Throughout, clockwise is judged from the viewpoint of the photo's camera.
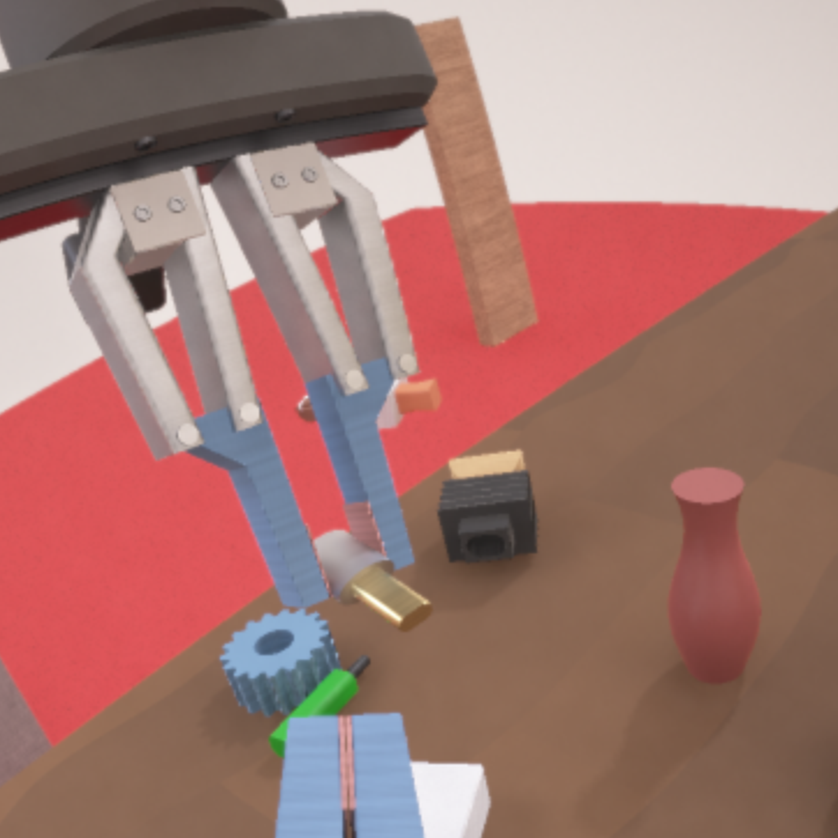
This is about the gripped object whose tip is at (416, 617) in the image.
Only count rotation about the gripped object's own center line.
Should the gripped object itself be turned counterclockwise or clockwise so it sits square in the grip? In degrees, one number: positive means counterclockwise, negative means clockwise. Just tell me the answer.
-13
